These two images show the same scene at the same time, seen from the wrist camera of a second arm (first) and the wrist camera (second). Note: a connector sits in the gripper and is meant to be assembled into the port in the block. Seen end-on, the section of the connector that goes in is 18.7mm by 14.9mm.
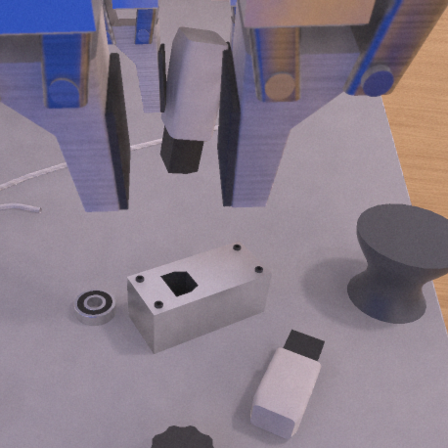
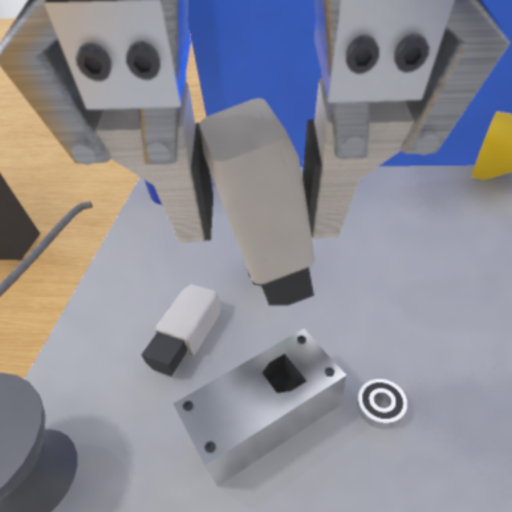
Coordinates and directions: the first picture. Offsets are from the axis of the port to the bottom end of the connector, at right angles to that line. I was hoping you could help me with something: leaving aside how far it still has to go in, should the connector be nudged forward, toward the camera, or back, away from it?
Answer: forward
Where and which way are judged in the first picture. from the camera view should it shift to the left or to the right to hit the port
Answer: to the right
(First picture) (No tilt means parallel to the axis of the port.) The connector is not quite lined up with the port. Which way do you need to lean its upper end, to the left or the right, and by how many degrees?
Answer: To the left, 8°
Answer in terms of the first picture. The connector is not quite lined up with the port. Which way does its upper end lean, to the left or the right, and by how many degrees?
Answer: To the right, 8°
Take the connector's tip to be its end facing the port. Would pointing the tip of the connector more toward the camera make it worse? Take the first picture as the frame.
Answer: Yes
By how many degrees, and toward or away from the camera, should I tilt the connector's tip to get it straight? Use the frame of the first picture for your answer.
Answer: 4 degrees, away from the camera.
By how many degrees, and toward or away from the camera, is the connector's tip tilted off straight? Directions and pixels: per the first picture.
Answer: 4 degrees, toward the camera.
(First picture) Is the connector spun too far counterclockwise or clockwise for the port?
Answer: Clockwise
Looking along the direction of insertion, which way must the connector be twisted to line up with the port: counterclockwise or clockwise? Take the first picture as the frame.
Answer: counterclockwise
